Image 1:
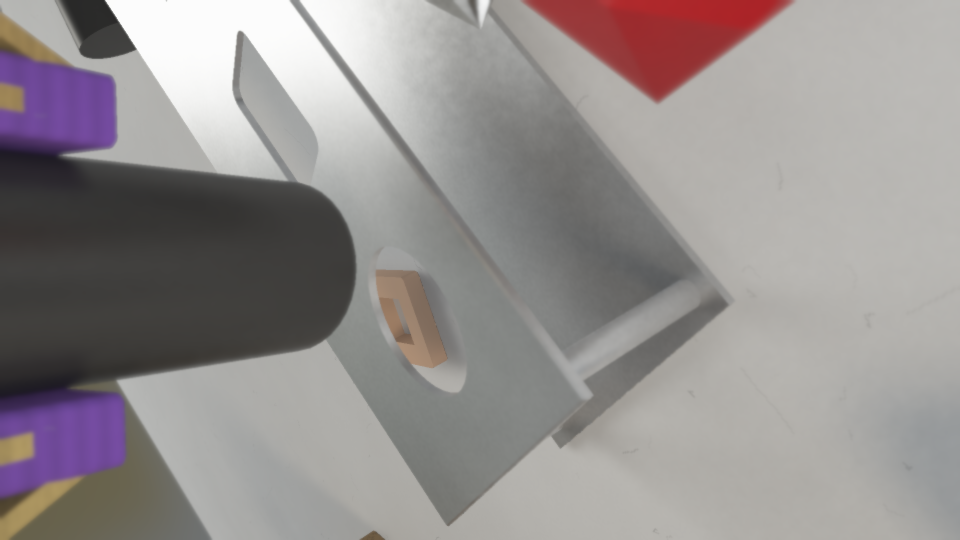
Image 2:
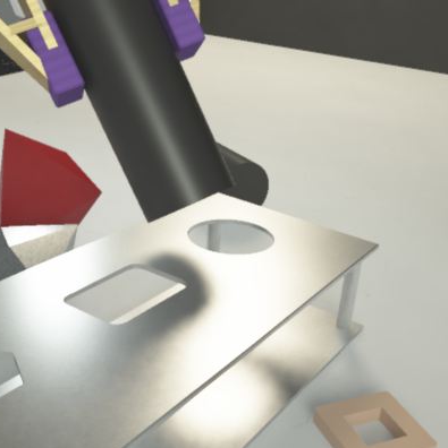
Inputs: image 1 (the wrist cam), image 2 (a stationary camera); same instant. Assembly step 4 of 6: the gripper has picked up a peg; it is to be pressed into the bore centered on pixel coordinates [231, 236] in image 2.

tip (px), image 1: (287, 266)
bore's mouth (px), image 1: (414, 322)
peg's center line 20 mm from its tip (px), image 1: (189, 269)
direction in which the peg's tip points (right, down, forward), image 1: [0.47, -0.02, 0.88]
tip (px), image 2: (191, 204)
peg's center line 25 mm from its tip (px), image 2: (154, 122)
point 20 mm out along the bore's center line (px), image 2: (236, 175)
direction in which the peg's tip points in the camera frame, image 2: [0.40, 0.90, 0.16]
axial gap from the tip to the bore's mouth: 1.5 cm
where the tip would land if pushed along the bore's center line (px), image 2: (189, 250)
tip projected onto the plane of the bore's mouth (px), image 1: (364, 234)

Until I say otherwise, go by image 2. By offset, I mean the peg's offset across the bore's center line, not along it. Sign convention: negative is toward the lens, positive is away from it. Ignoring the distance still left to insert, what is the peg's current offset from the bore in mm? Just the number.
-12

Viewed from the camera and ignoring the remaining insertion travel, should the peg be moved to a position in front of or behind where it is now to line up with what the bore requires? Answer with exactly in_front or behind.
behind

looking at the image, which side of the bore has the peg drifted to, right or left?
left

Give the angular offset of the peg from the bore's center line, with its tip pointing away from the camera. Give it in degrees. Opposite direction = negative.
-20

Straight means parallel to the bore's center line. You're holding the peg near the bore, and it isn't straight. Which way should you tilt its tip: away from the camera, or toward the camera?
away

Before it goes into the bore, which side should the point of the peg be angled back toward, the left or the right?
It should be angled back toward the left.

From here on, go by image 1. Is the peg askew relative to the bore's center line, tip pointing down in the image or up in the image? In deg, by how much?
12° down

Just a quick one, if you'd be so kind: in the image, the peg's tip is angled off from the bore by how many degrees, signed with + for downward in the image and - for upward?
+12°

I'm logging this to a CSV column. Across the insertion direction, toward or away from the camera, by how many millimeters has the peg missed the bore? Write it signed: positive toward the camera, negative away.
-3

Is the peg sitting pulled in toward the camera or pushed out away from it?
Pushed out away from the camera, 3 mm.

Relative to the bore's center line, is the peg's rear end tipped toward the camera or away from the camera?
toward
